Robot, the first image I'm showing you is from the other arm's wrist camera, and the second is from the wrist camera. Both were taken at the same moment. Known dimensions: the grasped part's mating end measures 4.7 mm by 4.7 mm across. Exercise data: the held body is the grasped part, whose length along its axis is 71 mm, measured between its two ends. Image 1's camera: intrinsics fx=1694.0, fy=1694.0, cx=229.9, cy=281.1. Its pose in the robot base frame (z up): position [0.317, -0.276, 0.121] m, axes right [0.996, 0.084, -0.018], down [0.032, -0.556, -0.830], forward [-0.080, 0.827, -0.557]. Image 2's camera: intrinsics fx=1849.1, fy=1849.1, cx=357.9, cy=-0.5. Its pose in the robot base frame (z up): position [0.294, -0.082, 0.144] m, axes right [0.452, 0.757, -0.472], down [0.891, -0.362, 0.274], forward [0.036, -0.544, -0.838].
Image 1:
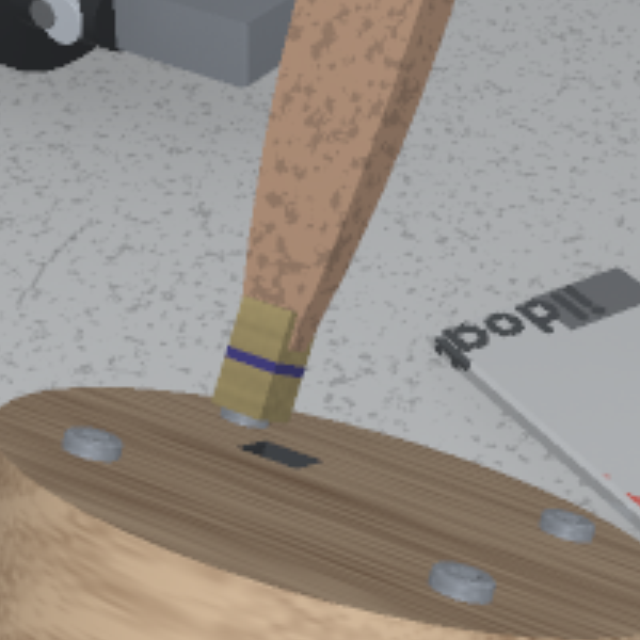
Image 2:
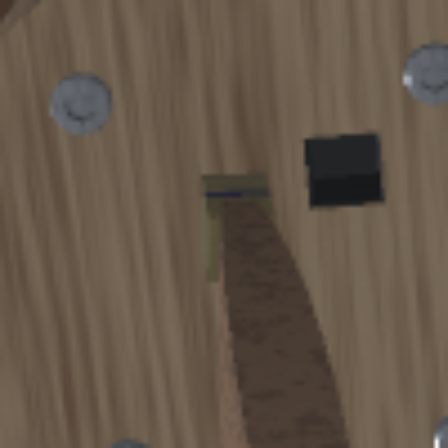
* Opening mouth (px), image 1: (280, 454)
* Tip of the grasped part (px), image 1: (249, 413)
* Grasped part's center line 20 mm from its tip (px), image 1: (321, 174)
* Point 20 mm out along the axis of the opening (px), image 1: (336, 227)
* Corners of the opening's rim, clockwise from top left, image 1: (238, 447), (266, 441), (321, 460), (295, 468)
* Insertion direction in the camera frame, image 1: [-0.23, 0.96, 0.14]
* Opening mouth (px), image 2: (344, 171)
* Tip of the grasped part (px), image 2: (232, 202)
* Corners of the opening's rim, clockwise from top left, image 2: (306, 140), (376, 134), (382, 200), (312, 206)
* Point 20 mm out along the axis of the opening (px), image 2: (348, 278)
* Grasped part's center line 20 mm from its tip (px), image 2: (254, 317)
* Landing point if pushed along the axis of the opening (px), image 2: (235, 180)
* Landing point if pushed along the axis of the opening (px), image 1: (236, 466)
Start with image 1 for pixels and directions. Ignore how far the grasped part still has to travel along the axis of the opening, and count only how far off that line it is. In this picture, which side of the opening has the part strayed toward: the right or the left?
It has strayed toward the left.
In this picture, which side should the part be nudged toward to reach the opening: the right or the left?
It should be nudged toward the right.
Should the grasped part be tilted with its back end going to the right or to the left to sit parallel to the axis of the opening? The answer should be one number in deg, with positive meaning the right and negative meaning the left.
-2.9
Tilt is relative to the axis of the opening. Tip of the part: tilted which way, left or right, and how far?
2.9° to the left
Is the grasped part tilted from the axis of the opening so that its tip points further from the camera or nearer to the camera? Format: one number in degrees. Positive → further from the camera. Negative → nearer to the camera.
-5.8
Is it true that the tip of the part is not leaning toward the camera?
No
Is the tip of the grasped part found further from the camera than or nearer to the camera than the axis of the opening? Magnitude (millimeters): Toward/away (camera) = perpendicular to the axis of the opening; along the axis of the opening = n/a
Nearer, 8 mm
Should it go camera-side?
No.
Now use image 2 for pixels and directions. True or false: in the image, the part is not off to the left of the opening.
False
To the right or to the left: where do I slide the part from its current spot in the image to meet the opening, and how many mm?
To the right, 8 mm
